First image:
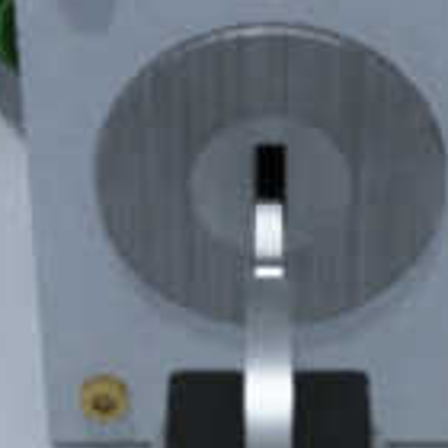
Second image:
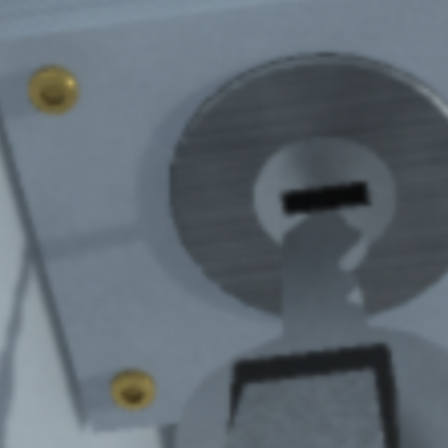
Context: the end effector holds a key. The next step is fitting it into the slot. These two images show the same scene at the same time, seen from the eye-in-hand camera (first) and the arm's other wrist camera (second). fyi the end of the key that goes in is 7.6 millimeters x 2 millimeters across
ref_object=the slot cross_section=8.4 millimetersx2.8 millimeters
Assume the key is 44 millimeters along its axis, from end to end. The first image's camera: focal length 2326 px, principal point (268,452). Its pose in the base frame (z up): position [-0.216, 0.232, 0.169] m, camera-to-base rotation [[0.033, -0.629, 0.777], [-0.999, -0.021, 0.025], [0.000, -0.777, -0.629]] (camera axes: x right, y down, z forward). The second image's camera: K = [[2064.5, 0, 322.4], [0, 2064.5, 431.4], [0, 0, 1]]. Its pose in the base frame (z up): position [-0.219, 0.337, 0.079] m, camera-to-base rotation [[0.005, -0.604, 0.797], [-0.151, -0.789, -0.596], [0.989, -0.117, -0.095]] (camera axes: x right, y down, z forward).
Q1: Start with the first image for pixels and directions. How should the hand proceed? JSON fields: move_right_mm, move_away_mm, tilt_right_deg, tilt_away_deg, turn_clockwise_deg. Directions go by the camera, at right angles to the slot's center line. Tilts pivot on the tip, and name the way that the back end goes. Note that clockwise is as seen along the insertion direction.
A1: {"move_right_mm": 0.2, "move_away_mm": 0.0, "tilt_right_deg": 0, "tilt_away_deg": 0, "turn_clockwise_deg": 0}
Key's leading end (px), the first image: (268,211)
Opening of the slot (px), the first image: (270,186)
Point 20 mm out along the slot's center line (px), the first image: (270,324)
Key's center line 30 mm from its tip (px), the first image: (268,435)
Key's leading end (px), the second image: (325,219)
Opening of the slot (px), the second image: (325,198)
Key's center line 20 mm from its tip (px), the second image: (326,346)
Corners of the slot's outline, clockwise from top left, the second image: (279,191), (366,180), (370,204), (284,215)
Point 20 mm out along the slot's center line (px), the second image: (325,321)
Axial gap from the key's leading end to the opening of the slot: 4.0 mm
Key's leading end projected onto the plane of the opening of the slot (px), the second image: (325,196)
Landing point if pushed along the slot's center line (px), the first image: (268,185)
